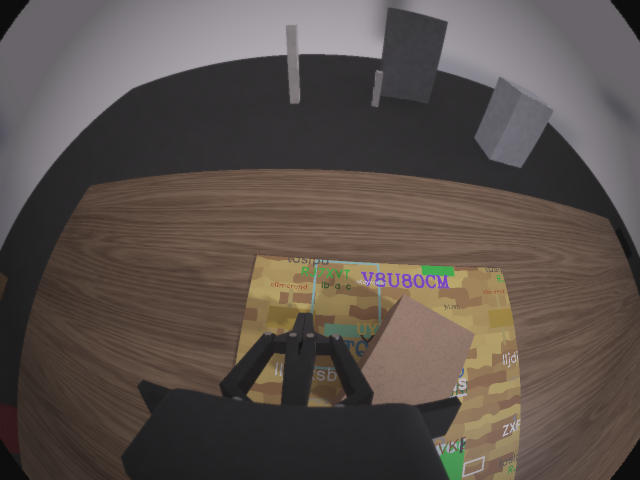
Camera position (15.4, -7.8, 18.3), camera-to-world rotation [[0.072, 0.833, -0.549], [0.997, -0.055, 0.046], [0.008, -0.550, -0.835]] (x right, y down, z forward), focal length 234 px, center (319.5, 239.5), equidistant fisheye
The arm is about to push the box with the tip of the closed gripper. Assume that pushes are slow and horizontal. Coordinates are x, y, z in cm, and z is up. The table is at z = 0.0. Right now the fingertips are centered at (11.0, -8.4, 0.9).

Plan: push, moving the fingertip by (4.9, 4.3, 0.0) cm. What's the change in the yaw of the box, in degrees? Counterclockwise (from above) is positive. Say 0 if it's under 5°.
48

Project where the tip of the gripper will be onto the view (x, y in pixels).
(369, 377)

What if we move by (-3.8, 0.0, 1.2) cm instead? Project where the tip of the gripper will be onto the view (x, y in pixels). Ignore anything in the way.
(302, 266)

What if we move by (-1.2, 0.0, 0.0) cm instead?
(304, 303)

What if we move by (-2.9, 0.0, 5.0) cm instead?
(299, 251)

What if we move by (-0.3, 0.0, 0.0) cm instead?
(305, 313)

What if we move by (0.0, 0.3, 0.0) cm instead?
(309, 317)
